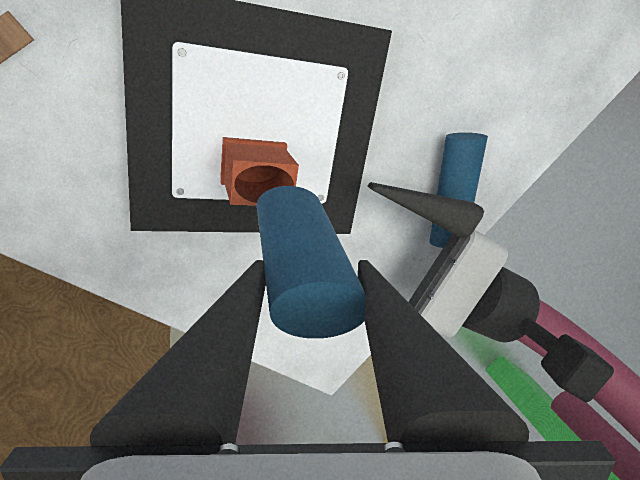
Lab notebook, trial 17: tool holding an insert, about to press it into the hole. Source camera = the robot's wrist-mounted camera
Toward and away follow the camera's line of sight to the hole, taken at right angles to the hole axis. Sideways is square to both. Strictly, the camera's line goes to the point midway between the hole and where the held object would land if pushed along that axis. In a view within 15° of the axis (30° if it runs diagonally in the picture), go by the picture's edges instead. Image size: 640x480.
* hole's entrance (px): (264, 184)
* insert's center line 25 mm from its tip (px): (294, 224)
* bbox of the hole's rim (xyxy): [234, 165, 293, 203]
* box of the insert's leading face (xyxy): [256, 185, 321, 226]
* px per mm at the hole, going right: 1.6
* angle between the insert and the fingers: 9.7°
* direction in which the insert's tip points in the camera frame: [-0.18, -0.45, 0.88]
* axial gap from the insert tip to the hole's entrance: 30.5 mm
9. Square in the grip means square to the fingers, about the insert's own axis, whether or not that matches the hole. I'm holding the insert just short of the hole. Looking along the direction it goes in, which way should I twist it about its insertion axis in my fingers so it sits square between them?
Counterclockwise
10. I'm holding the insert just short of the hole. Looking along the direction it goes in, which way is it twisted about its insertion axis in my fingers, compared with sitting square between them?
Clockwise
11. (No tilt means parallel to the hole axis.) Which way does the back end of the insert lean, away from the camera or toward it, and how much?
Toward the camera, 3.6 degrees.
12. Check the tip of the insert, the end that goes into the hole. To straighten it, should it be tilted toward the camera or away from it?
Toward the camera
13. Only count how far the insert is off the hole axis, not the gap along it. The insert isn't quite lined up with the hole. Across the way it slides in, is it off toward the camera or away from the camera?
away
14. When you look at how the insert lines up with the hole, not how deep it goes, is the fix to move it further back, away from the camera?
No
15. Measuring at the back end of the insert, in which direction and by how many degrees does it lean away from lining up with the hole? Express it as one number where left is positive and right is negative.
+5.3°
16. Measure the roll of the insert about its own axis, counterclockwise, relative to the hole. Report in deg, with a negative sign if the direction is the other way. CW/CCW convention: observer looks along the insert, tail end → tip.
2.0
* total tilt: 6.4°
